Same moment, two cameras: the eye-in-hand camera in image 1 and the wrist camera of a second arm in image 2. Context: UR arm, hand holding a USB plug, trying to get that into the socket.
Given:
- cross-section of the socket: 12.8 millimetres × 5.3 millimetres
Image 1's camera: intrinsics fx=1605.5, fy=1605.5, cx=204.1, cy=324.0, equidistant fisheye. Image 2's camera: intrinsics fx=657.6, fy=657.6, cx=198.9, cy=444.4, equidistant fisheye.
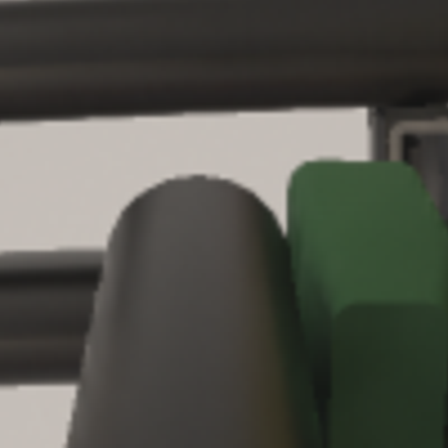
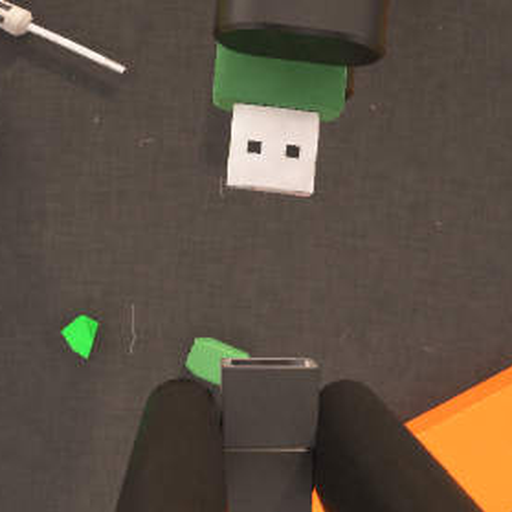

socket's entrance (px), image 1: (427, 194)
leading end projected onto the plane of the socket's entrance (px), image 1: (324, 182)
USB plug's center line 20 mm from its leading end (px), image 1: (361, 307)

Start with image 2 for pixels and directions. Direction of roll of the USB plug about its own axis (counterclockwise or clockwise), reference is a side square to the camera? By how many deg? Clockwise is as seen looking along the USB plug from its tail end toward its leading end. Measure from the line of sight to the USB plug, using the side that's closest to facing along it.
counterclockwise, 2.3°

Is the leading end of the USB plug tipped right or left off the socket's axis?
left

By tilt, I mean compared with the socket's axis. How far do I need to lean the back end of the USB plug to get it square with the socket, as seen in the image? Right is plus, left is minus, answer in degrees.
-5.2°
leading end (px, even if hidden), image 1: (339, 231)
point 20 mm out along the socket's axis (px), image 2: (271, 239)
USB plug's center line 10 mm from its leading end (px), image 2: (275, 122)
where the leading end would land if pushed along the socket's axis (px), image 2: (265, 376)

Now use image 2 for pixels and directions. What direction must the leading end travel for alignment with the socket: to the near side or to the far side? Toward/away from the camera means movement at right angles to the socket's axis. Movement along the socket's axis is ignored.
far side

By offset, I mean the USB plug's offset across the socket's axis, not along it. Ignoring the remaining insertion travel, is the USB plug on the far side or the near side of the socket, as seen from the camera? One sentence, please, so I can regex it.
It is on the near side.
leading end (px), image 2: (268, 190)

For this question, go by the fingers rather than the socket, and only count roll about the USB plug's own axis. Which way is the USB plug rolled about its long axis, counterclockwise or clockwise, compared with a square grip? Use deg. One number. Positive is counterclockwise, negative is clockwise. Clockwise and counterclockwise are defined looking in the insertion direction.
0.0
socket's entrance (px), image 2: (269, 362)
